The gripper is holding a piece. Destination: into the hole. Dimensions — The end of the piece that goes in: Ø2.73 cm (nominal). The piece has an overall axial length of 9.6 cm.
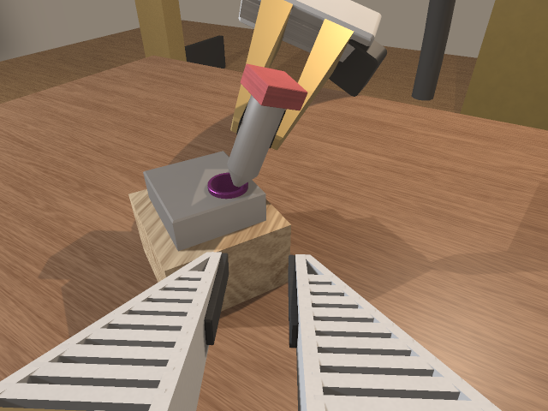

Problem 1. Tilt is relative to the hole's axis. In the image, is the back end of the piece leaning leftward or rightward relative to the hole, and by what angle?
Rightward, 21°
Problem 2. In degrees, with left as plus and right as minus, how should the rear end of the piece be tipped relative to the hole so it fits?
+21°
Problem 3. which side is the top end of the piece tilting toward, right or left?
right
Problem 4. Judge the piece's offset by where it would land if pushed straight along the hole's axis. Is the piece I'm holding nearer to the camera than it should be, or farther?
It's nearer than it should be.
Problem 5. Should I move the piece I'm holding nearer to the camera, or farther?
I should move it farther.
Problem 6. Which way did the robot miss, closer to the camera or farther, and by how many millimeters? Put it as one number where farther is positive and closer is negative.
-8.9 mm
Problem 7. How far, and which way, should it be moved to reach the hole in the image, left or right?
7.9 mm left
